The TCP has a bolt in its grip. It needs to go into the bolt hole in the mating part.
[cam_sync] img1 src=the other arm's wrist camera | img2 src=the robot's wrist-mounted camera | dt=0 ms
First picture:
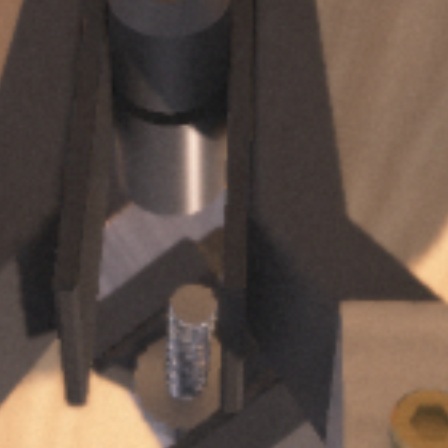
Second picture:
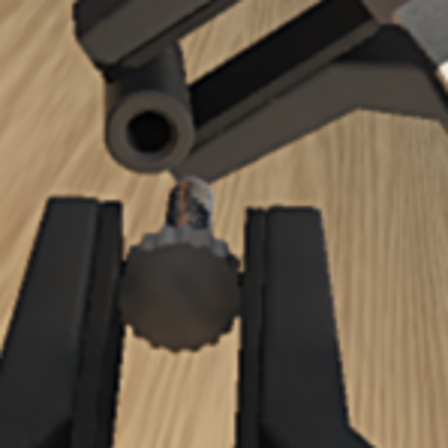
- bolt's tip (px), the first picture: [193, 304]
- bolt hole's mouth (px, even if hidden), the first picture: [172, 172]
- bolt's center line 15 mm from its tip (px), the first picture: [186, 374]
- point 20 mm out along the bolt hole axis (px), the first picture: [175, 301]
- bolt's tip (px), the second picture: [191, 197]
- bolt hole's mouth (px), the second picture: [148, 134]
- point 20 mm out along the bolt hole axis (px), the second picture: [154, 220]
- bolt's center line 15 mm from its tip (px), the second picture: [182, 274]
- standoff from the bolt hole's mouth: 15.5 mm
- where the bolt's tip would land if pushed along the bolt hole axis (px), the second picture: [183, 133]
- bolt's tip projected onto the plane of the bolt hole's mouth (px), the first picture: [192, 204]

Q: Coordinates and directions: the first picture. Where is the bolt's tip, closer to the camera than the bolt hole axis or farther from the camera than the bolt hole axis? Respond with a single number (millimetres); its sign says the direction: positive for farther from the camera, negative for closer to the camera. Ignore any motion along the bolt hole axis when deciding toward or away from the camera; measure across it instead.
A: -2.9

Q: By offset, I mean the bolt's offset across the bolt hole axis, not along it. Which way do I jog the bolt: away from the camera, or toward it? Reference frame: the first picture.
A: away

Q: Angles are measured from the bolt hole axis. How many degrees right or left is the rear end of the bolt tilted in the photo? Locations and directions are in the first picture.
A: 2° left.

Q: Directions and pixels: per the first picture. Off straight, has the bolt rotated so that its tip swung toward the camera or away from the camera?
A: Toward the camera

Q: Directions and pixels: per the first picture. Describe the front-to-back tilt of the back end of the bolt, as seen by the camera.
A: Leaning away from the camera
